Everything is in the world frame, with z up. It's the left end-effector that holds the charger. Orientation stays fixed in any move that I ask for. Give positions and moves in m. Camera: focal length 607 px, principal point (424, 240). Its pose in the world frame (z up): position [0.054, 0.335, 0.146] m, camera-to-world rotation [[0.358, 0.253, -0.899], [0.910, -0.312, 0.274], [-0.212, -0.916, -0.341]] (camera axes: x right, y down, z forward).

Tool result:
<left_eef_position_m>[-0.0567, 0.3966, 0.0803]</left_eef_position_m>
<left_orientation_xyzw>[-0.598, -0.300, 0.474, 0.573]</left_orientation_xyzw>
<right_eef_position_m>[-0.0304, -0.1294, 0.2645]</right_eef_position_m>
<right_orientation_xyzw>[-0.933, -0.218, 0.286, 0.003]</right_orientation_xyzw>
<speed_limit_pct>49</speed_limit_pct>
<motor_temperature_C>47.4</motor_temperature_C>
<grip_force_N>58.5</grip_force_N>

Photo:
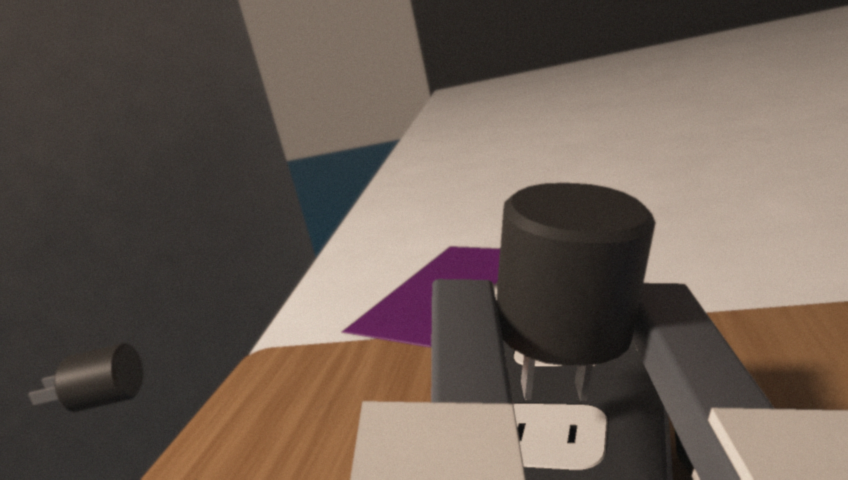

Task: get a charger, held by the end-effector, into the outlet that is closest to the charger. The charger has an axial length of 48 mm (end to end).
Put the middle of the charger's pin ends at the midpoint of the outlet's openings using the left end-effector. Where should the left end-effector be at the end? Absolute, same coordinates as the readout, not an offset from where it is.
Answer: [-0.0592, 0.3942, 0.0681]
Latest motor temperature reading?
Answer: 47.4 C
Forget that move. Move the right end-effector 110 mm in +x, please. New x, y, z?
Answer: [0.0796, -0.1294, 0.2645]
